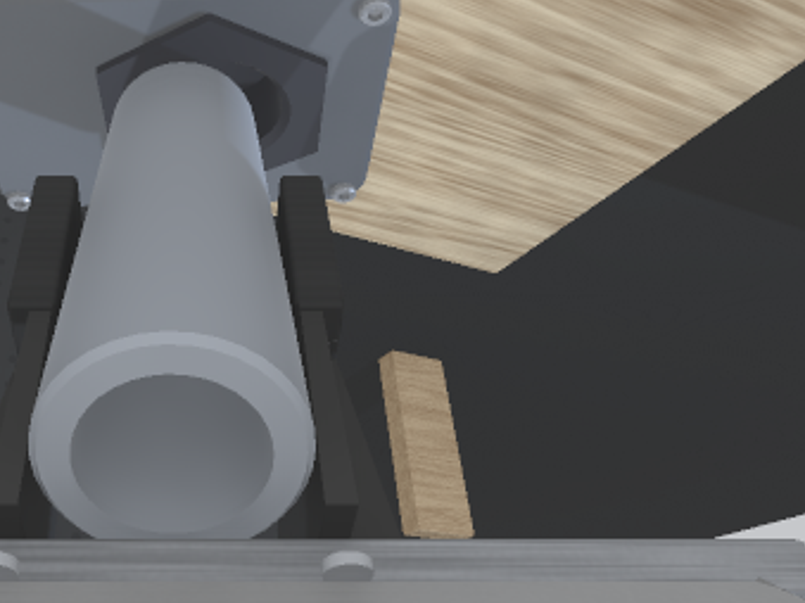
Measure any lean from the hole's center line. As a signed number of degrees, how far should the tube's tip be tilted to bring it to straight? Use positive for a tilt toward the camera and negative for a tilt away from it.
+29°
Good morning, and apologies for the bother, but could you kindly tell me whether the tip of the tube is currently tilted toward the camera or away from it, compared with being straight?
Away
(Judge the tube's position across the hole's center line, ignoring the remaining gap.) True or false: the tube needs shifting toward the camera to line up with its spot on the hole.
False
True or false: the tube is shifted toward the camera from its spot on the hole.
True
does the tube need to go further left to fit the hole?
no
